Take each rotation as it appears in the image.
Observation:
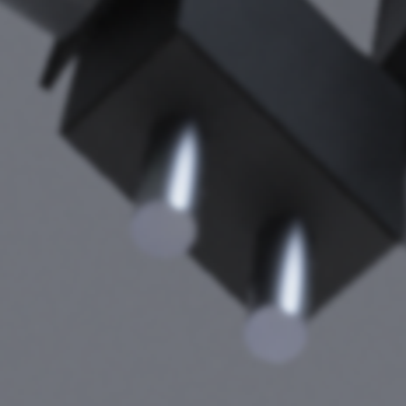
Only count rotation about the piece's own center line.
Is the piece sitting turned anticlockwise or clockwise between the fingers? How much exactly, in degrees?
13 degrees clockwise
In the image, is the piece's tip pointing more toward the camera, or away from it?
Toward
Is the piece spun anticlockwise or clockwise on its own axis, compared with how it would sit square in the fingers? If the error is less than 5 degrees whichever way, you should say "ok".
Clockwise
